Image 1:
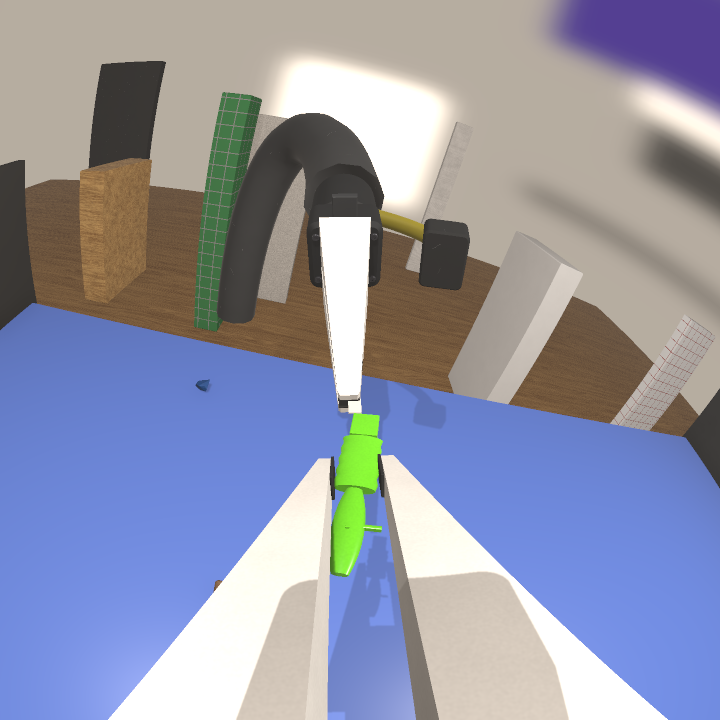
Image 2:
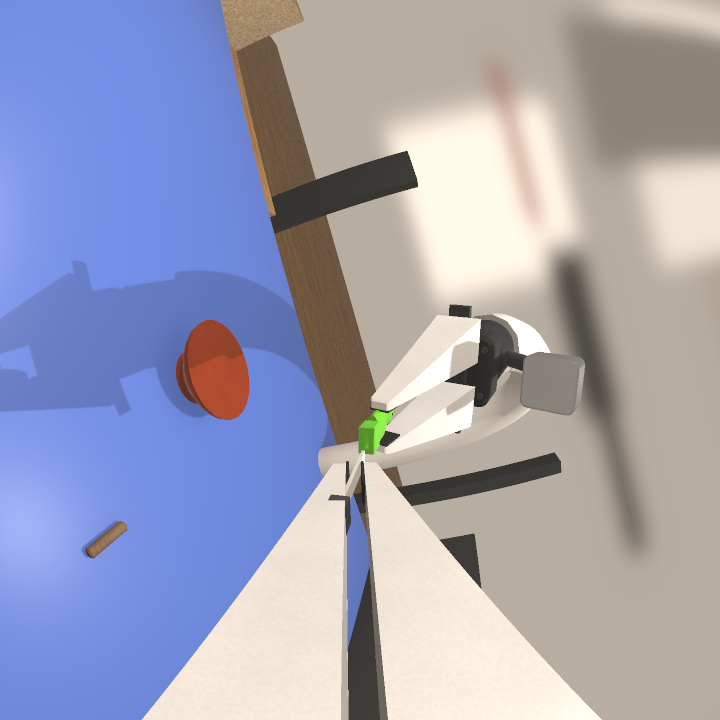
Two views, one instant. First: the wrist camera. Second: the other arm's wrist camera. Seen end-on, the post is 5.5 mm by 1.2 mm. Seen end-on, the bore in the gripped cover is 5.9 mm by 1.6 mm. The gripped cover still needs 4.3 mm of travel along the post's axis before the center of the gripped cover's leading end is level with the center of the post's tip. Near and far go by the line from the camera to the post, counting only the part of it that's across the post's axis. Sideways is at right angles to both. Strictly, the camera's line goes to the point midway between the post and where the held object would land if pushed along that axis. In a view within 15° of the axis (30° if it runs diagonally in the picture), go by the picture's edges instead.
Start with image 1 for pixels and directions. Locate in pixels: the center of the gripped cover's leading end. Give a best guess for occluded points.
(366, 419)
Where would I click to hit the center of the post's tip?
(355, 413)
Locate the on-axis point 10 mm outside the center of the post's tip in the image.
(356, 429)
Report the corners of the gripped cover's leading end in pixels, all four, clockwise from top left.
(353, 412), (379, 414), (378, 426), (353, 423)
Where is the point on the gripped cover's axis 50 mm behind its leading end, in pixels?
(348, 524)
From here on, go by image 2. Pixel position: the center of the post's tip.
(363, 456)
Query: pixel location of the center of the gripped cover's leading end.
(366, 441)
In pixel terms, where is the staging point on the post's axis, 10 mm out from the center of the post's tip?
(368, 444)
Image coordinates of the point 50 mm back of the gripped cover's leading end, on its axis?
(385, 414)
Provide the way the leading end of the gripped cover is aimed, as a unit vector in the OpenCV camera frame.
[-0.22, 0.05, -0.97]
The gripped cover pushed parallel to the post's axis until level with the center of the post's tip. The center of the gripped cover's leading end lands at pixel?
(364, 446)
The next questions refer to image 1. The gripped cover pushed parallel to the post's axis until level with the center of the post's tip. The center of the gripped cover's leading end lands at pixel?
(365, 412)
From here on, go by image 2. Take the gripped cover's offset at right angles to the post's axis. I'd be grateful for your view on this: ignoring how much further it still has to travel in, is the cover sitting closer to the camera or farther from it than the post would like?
closer
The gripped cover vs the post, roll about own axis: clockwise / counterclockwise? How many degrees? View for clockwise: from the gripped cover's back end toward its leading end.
0°
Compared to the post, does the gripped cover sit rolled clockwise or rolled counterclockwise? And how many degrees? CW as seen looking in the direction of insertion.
0°
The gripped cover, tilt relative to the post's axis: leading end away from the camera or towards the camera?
towards
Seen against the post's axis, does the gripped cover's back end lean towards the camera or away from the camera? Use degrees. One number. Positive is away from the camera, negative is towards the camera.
9
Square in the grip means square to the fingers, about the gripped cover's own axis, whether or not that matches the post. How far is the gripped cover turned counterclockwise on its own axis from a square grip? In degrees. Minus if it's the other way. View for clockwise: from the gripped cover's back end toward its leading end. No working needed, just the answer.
-3
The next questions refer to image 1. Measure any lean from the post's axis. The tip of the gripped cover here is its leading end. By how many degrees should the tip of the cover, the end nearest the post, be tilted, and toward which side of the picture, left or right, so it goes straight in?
10° to the left
